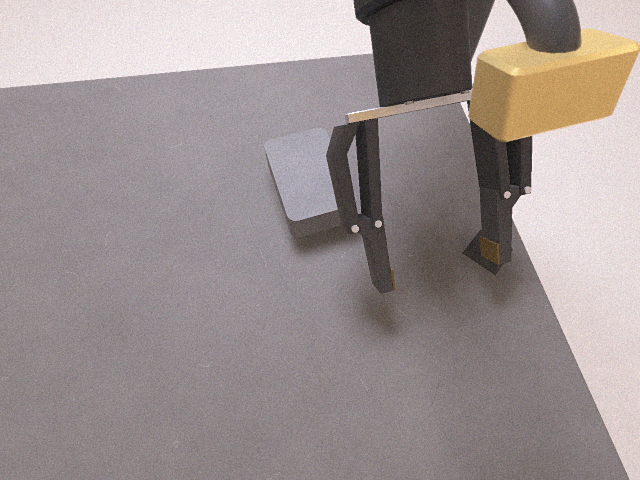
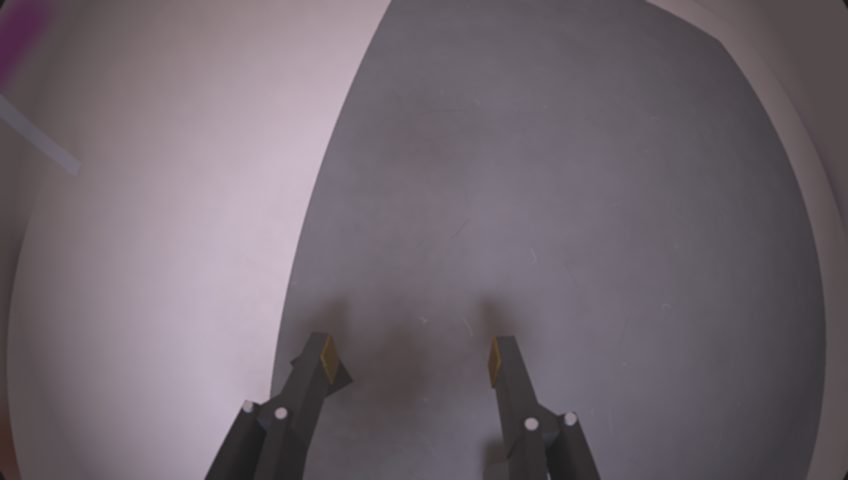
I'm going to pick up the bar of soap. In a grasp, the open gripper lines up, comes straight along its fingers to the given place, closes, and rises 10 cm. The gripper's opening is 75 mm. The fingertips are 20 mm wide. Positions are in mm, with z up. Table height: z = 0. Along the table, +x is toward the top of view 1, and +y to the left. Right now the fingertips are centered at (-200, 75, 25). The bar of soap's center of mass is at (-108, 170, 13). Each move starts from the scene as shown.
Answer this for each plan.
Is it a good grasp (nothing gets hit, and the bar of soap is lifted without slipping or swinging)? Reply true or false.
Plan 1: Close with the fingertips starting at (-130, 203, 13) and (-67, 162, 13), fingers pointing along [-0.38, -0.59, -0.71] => false
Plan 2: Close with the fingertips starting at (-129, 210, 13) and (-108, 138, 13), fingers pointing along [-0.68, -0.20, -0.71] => true
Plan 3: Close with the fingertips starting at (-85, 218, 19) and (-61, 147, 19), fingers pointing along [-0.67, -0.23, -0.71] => true
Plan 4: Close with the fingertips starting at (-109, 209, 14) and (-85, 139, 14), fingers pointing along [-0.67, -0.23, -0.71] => true
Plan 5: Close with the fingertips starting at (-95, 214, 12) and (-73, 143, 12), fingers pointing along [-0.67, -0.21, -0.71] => true
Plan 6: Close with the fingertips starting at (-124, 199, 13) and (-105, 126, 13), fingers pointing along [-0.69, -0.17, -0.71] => true
